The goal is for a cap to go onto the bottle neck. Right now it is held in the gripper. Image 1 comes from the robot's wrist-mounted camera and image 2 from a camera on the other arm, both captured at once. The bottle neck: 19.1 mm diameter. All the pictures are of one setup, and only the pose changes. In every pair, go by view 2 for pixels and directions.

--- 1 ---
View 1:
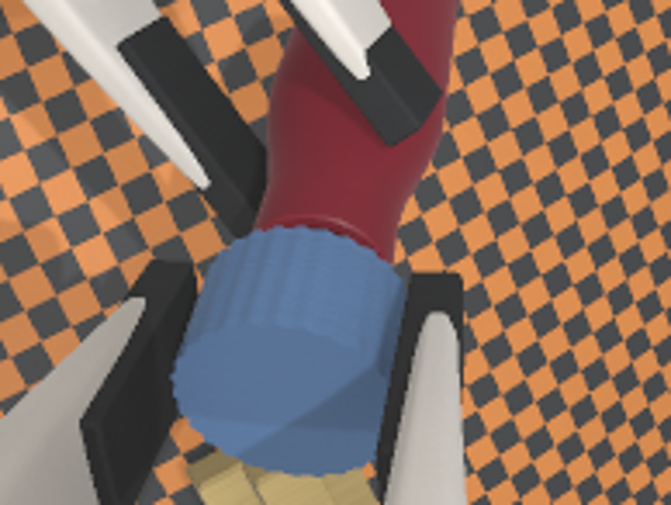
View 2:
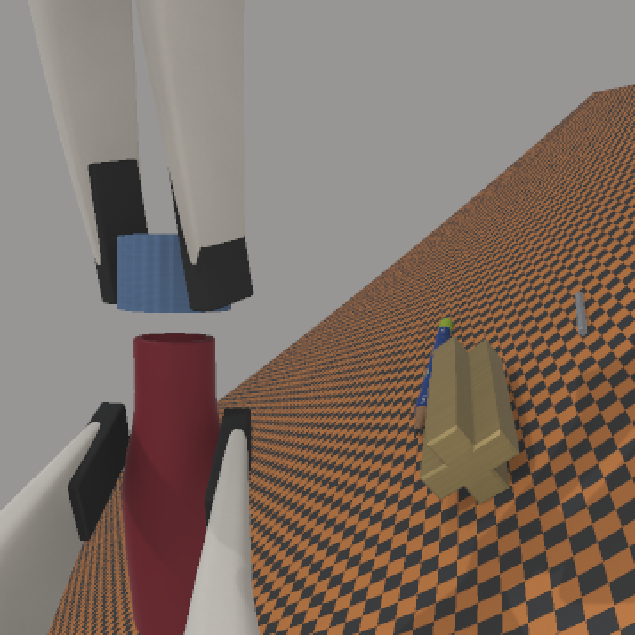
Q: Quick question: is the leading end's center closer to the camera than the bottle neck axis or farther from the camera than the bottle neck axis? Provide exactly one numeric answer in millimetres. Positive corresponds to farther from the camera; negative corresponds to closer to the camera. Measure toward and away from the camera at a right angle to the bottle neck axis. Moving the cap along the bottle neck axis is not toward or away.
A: 0

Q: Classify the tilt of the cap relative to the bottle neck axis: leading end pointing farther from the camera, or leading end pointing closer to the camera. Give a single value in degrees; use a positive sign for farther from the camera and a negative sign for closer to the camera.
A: 0

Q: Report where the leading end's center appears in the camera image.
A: (174, 308)

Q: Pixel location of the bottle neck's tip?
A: (174, 337)

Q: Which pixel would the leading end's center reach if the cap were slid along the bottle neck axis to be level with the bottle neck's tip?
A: (174, 337)

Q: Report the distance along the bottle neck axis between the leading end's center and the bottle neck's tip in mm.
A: 7 mm

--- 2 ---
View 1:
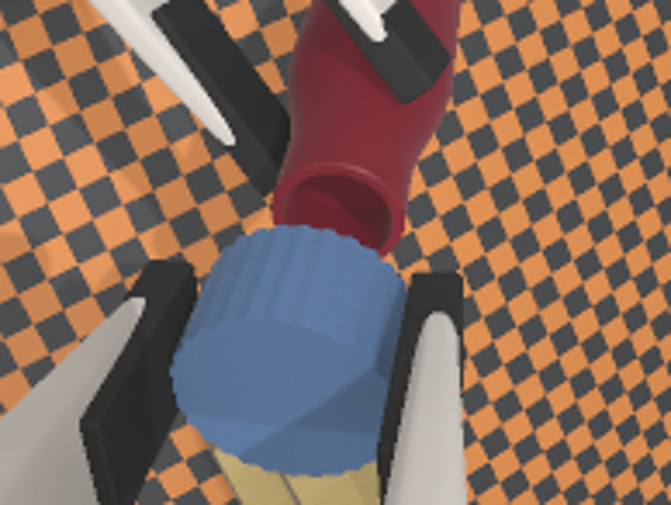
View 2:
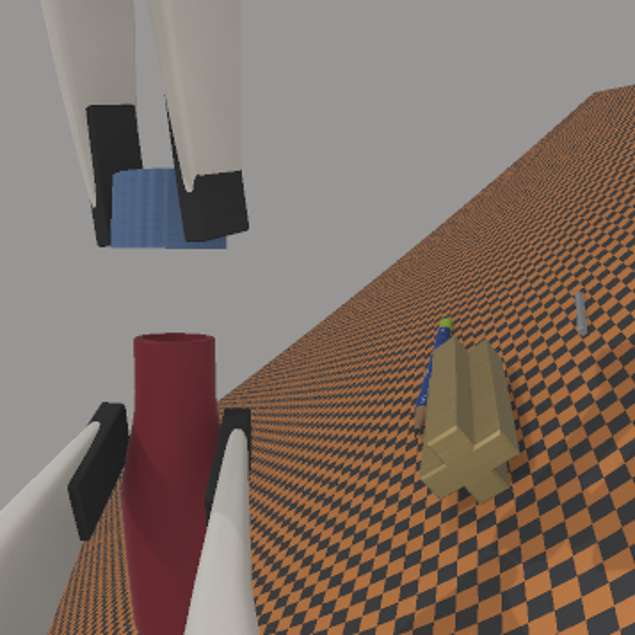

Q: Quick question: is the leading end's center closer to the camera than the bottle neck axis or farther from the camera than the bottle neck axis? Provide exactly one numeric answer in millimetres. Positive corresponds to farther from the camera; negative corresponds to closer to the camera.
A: -1

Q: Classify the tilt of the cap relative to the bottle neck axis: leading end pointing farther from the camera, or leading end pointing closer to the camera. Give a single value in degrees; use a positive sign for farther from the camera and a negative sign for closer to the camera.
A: 2

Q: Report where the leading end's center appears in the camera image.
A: (168, 248)

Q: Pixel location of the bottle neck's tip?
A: (174, 337)

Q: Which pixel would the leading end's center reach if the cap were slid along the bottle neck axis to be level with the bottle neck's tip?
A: (168, 338)

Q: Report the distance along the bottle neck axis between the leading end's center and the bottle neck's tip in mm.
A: 20 mm

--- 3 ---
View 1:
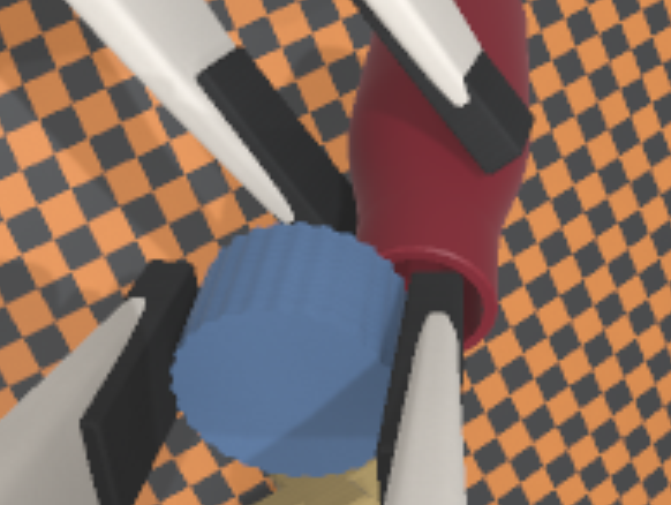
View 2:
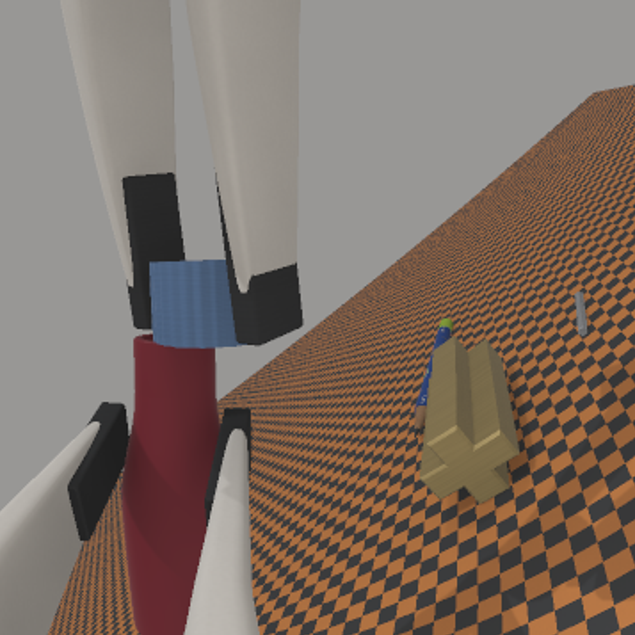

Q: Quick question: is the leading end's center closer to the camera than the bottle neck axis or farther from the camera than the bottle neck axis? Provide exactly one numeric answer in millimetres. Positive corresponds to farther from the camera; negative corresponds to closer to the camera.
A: -11

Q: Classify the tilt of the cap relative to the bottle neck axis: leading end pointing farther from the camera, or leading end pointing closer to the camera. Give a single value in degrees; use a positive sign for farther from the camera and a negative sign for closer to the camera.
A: 1

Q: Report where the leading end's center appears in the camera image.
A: (215, 337)

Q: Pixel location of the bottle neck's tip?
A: (174, 337)

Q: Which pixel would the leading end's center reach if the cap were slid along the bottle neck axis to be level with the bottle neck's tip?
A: (215, 343)

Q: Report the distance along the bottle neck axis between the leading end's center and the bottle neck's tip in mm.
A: 1 mm

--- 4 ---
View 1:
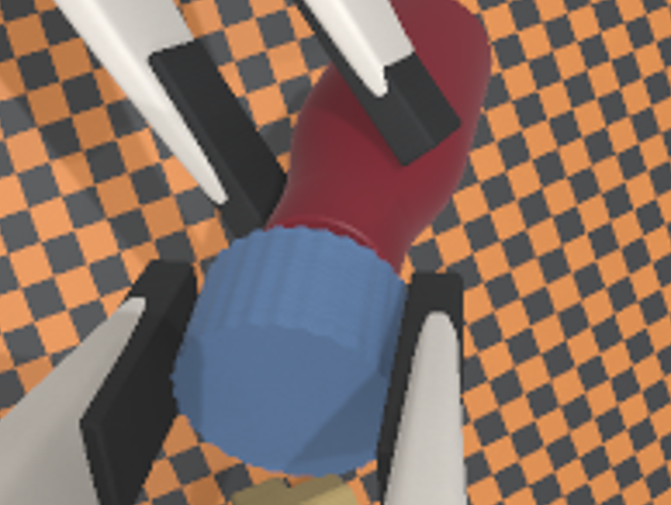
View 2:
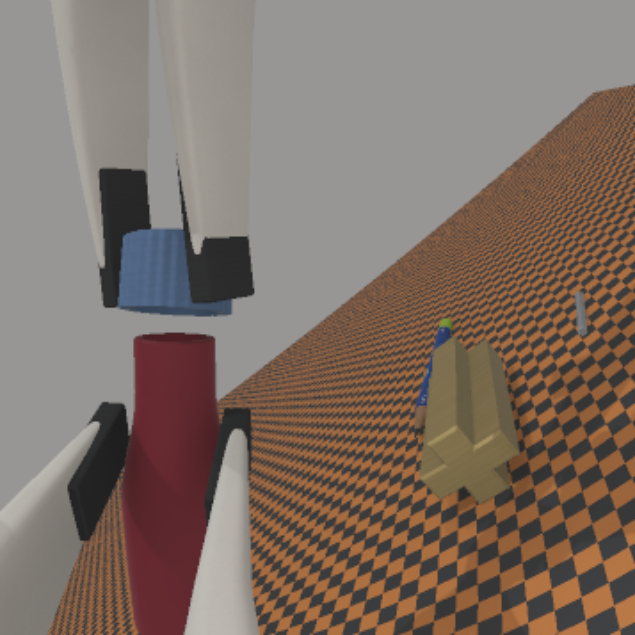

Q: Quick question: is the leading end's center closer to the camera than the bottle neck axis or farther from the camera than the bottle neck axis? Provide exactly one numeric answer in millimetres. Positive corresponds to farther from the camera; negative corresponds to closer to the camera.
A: 0

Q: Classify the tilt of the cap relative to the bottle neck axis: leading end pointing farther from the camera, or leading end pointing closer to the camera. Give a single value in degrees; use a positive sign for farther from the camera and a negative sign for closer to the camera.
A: -9

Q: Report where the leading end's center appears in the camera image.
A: (174, 311)

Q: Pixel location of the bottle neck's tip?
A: (174, 337)

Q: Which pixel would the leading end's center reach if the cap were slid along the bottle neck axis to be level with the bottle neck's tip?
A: (175, 337)

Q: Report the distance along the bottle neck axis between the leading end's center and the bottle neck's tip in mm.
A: 6 mm

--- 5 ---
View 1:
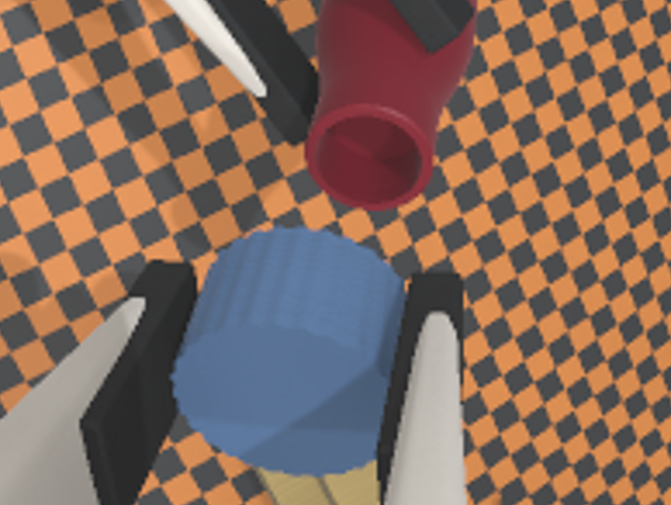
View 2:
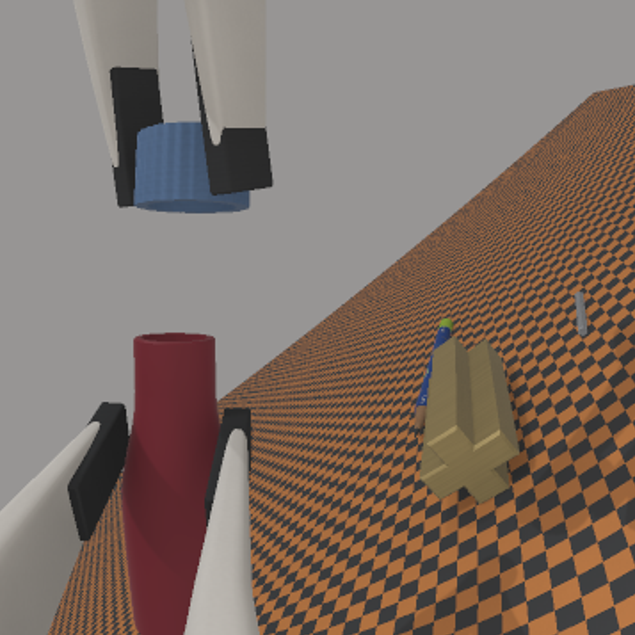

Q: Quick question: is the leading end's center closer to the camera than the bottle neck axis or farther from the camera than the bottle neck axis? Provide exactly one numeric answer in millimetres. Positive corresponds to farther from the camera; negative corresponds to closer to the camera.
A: -2

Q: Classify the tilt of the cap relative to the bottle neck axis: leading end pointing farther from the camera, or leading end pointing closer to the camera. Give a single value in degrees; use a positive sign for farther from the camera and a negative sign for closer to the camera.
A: 0

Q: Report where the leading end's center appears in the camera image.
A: (191, 207)

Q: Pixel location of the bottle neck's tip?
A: (174, 337)

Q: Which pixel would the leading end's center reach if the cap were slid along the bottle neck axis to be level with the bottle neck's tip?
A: (191, 338)

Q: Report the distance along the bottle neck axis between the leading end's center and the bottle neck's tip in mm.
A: 30 mm
